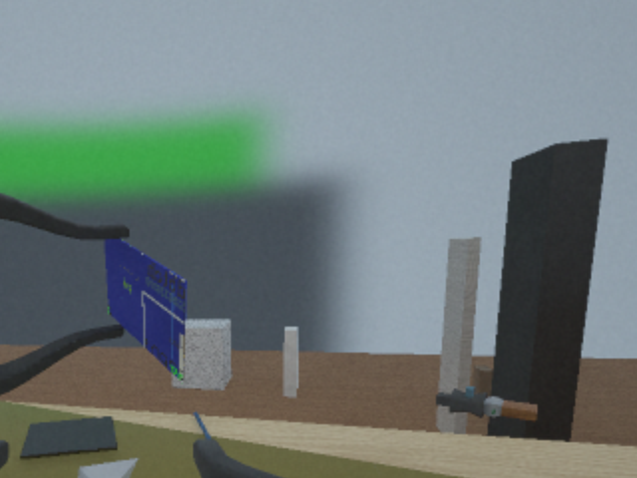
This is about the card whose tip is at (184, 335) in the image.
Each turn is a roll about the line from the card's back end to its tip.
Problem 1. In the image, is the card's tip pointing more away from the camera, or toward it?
Toward
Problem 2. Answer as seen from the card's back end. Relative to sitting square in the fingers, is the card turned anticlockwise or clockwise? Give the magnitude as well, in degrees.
Clockwise, 6°
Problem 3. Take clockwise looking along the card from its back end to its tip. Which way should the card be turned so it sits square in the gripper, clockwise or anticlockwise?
Anticlockwise
